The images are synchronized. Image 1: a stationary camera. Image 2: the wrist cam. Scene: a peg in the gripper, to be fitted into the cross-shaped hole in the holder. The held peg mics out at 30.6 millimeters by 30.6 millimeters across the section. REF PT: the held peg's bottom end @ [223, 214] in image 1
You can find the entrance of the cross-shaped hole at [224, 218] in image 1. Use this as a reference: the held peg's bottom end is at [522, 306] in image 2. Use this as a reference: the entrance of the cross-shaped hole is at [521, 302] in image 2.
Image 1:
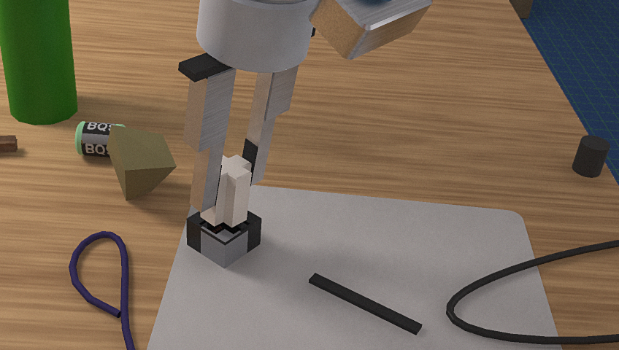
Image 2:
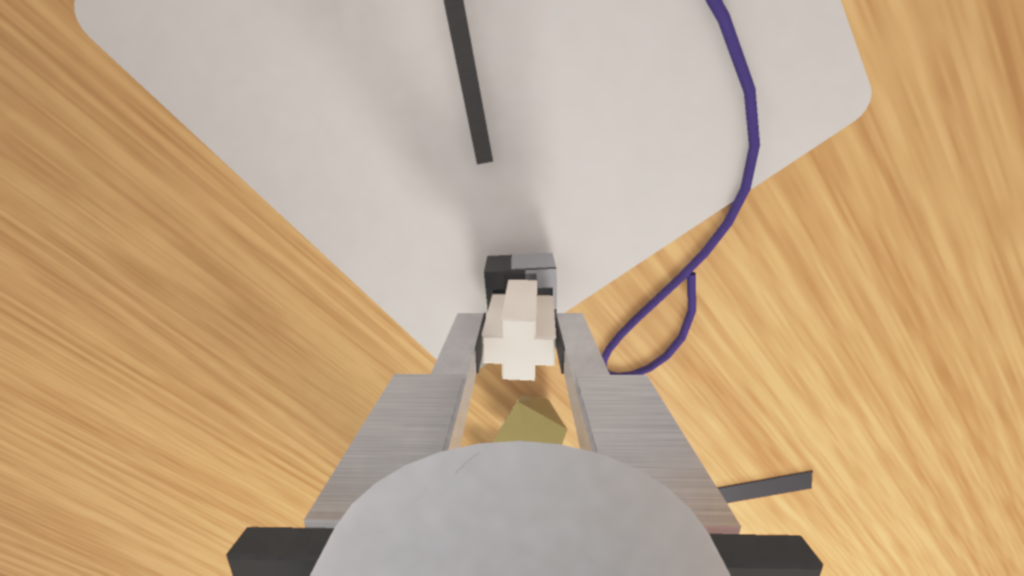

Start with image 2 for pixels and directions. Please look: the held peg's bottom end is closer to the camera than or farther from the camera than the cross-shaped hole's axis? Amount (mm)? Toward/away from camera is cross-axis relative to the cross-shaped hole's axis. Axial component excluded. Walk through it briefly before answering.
Image 2: leading end at [522, 306], cross-shaped hole at [521, 302]
Image 1: leading end at [223, 214], cross-shaped hole at [224, 218]
Let g be the gap along the axis, d the offset away from image 2's camera, and s the offset to the right in image 2
s ≈ 0.5 mm
In image 2 it looks 2.0 mm out along the axis: 0.47 g + 0.88 d = 2.0
In image 1 it looks 2.8 mm out along the axis: 0.79 g + 0.43 d - 0.44 s = 2.8
Solving: g = 3.6 mm, d = 0.3 mm
Final answer: 0.3 mm farther
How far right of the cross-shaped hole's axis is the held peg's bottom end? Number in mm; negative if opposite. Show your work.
Leading end at [522, 306], cross-shaped hole at [521, 302]
Gap along the axis ≈ 3.7 mm
Pushed straight in, it lands at [522, 303]
Its miss has a component of 1.0 px right
Scale that way ≈ 1.91 px/mm
Offset = 1.0 / 1.91 = 0.5 mm
Final answer: 0.5
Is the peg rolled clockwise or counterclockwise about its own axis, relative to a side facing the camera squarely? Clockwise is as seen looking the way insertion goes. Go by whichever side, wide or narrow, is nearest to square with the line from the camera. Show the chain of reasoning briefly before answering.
Across its leading end, its midline runs from [494, 305] to [550, 307]
Square to the camera, that would run from [495, 303] to [550, 309]
So it's rolled about 5° counterclockwise
Final answer: counterclockwise
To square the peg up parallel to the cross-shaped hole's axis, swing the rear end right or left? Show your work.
Leading end at [522, 306]
30 mm back along its center line: [519, 338]
If it were straight, that would be at [523, 339]
The difference has a component of 4.0 px left
At about 2.26 px/mm, that's 4.0 / 2.26 = 1.8 mm
Its rear end leans asin(1.8 / 30) = 3° that way, so its leading end points right
Final answer: right
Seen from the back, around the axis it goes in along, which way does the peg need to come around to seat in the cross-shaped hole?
Counterclockwise
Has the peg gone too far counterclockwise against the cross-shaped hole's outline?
No
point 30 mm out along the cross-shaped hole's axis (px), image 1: [225, 183]
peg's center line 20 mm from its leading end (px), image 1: [225, 190]
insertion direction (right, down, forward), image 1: [-0.08, 0.82, 0.57]
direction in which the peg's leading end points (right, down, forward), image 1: [-0.13, 0.84, 0.53]
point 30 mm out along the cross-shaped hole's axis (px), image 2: [522, 333]
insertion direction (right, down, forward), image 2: [0.01, -0.43, 0.90]
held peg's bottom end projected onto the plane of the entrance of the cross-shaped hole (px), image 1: [223, 218]
